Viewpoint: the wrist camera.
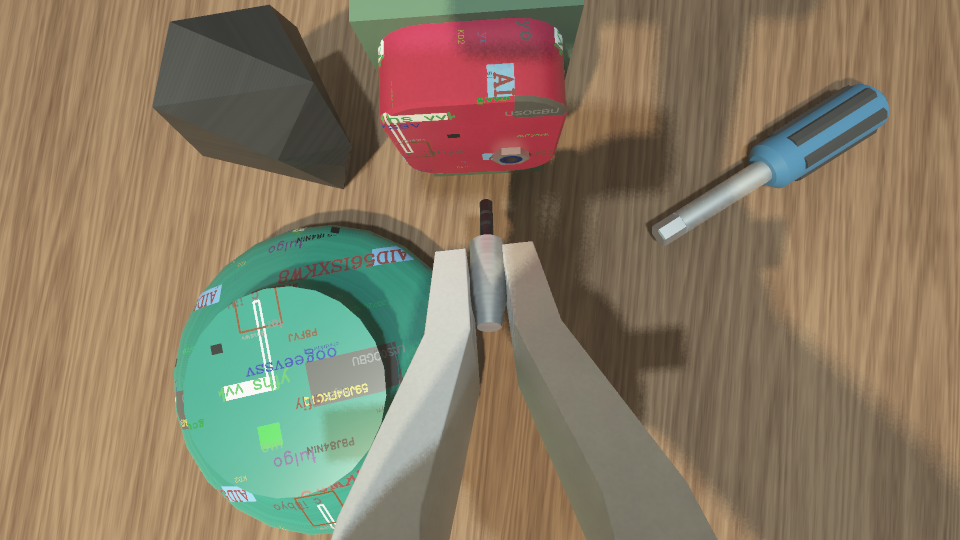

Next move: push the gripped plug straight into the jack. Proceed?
No. Swing the gripped plug's back end 25° to the far side, pivoting on its tip. Move the gripped plug 7.2 mm right and 6.3 mm to the near side. Then push it straight in.
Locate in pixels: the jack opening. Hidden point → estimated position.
[511, 159]
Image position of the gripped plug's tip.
[485, 201]
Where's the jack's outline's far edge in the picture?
[510, 161]
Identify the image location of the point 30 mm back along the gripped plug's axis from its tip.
[488, 299]
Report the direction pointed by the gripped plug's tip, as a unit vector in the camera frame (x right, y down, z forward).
[-0.01, -0.87, 0.50]
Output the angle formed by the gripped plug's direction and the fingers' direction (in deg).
19°
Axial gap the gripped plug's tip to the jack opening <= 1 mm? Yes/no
no
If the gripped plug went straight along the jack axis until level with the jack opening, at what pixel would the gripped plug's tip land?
[484, 168]
